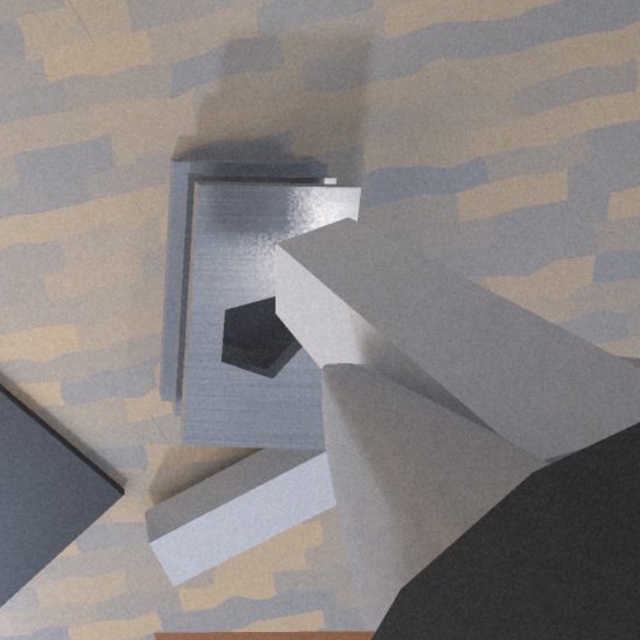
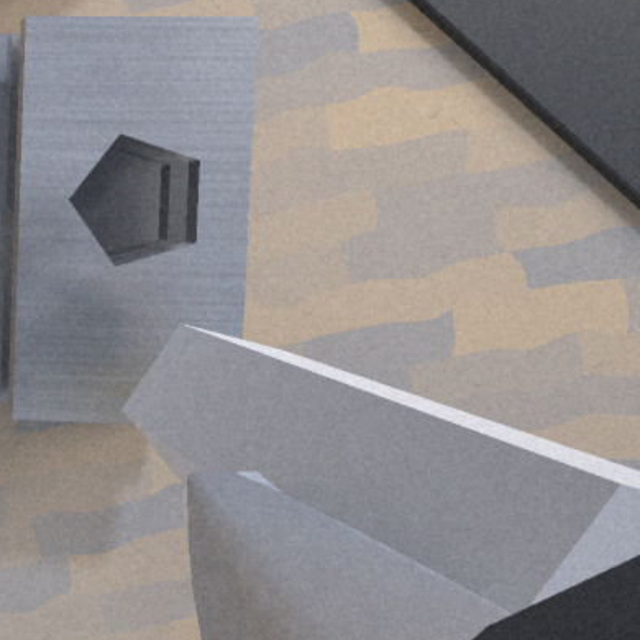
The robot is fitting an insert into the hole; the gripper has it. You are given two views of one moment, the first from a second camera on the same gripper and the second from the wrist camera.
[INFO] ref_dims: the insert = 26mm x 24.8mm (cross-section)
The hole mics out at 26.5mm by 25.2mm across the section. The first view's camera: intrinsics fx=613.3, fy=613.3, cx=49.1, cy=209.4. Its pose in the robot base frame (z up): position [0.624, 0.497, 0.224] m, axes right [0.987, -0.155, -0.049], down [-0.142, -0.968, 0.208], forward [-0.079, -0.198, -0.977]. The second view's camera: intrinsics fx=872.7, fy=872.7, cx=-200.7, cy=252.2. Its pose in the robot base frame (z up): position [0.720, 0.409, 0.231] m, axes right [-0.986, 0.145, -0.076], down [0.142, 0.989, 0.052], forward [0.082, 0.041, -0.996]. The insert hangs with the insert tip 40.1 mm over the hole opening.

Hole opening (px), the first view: (261, 337)
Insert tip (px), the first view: (327, 275)
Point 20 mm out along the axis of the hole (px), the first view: (283, 368)
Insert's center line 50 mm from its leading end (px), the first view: (465, 388)
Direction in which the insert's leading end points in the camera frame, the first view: [0.06, -0.21, 0.98]
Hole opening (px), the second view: (139, 200)
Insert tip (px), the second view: (211, 405)
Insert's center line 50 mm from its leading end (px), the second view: (417, 521)
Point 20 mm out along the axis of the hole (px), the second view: (175, 200)
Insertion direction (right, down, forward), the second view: [0.08, -0.05, 1.00]
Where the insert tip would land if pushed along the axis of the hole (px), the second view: (132, 360)
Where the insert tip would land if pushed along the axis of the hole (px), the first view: (271, 231)
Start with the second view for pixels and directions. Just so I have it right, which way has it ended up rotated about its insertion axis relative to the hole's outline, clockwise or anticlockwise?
Anticlockwise
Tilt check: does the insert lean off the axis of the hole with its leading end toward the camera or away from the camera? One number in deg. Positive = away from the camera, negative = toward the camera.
0
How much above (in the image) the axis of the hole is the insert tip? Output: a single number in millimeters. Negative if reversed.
-31
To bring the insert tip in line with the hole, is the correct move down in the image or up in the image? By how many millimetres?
Up, 31 mm
